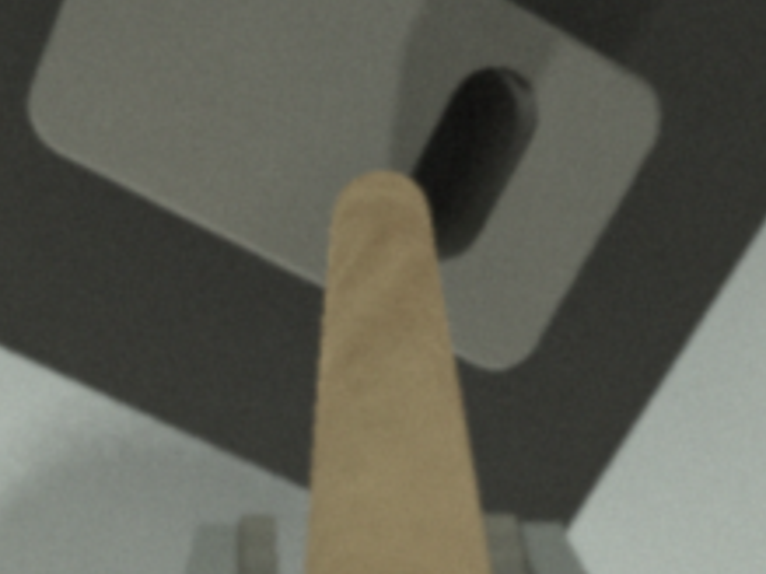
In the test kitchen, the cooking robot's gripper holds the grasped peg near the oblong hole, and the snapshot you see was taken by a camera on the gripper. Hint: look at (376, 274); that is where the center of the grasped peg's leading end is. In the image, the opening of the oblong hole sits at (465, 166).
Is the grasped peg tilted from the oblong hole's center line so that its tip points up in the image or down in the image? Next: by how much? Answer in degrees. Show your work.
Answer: Tip at (376, 274)
50 mm back along its center line: (382, 450)
If it were straight, that would be at (463, 392)
The difference has a component of 59.9 px down in the image
At about 12.55 px/mm, that's 59.9 / 12.55 = 4.8 mm
Its rear end leans asin(4.8 / 50) = 6° that way, so its tip points up in the image
Answer: up, 6°
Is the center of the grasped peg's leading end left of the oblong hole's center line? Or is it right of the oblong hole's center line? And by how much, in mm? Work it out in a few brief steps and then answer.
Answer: Tip at (376, 274), oblong hole at (465, 166)
Gap along the axis ≈ 10.0 mm
Pushed straight in, it lands at (365, 258)
Its miss has a component of 94.3 px left
Scale that way ≈ 8.57 px/mm
Offset = 94.3 / 8.57 = 11.0 mm
Answer: left, 11.0 mm
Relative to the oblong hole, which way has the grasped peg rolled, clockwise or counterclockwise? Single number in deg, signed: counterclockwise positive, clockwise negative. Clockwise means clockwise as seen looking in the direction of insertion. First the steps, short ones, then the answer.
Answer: Across its tip, its midline runs from (329, 273) to (424, 275)
Matched to the oblong hole, that would run from (335, 252) to (417, 296)
So it's rolled about 26° counterclockwise
Answer: 26
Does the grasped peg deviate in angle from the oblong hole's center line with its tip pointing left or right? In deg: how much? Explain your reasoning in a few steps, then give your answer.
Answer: Tip at (376, 274)
50 mm back along its center line: (382, 450)
If it were straight, that would be at (463, 392)
The difference has a component of 75.2 px left
At about 12.68 px/mm, that's 75.2 / 12.68 = 5.9 mm
Its rear end leans asin(5.9 / 50) = 7° that way, so its tip points right
Answer: right, 7°
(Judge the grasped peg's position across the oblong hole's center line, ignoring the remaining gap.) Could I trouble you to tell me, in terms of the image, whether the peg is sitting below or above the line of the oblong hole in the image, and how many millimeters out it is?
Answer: Below, 10.1 mm
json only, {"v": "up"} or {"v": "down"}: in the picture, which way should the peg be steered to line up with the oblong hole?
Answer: {"v": "up"}
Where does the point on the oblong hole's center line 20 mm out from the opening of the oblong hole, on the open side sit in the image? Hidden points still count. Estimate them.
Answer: (504, 188)
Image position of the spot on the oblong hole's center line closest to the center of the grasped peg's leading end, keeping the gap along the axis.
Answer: (483, 177)
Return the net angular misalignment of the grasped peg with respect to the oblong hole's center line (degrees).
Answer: 9°
